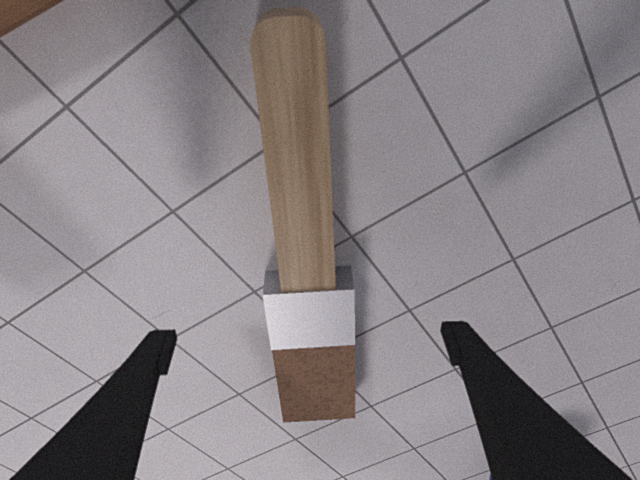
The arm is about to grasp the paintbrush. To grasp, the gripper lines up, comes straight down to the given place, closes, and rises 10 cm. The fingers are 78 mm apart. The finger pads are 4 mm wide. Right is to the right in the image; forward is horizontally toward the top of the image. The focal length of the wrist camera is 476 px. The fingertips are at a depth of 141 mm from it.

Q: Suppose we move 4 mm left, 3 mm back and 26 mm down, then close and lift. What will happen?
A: It's held firmly, and lifts cleanly.

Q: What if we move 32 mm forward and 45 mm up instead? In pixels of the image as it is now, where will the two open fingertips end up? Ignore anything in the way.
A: (93, 391) and (525, 376)

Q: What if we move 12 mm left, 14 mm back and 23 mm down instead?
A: (163, 313) and (385, 307)
